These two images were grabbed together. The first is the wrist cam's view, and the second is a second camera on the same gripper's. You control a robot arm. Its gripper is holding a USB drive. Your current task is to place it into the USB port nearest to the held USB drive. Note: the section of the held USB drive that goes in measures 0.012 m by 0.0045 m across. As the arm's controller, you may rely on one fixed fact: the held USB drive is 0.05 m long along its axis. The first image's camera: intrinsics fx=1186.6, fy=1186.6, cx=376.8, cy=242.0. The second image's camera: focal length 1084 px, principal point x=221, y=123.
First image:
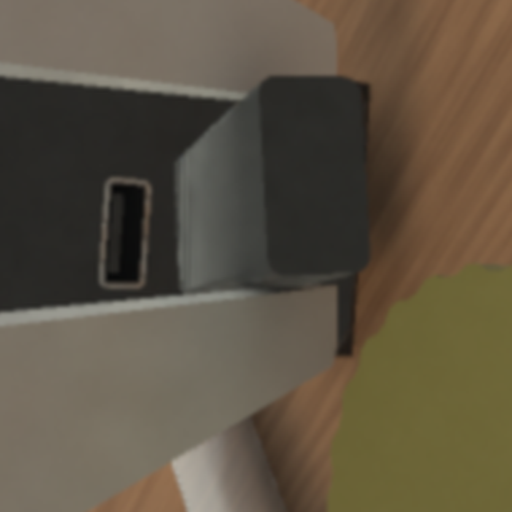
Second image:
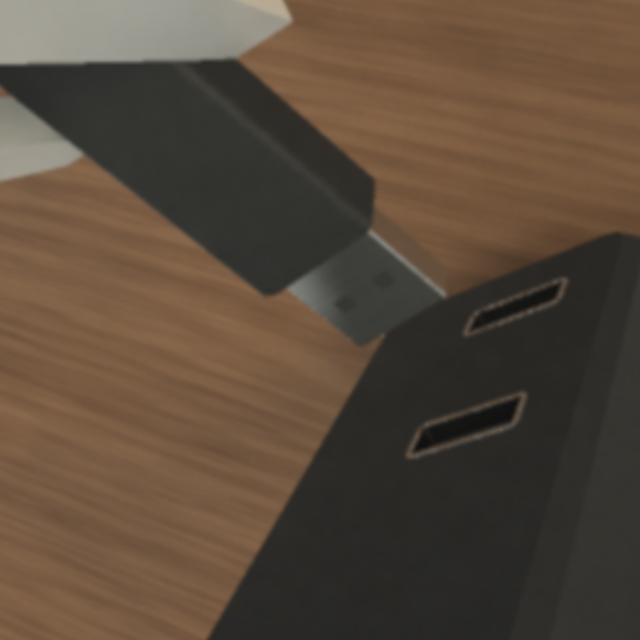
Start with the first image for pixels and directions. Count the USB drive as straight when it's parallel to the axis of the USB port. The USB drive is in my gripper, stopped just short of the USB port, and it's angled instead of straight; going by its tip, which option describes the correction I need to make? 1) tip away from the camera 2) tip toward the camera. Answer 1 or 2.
2
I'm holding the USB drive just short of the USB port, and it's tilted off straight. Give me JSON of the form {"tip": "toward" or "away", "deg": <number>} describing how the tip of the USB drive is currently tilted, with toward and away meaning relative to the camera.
{"tip": "away", "deg": 19}
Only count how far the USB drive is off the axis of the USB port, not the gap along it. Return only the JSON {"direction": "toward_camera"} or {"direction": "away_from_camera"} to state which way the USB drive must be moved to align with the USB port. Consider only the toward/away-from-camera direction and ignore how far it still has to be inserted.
{"direction": "toward_camera"}
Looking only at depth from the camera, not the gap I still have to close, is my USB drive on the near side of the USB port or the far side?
It's on the far side.
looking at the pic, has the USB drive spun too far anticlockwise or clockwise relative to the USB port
anticlockwise
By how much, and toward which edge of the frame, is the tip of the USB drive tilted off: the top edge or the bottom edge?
6° toward the bottom edge
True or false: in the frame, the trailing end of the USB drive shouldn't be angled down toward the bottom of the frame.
False
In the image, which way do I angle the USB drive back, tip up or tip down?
Tip up
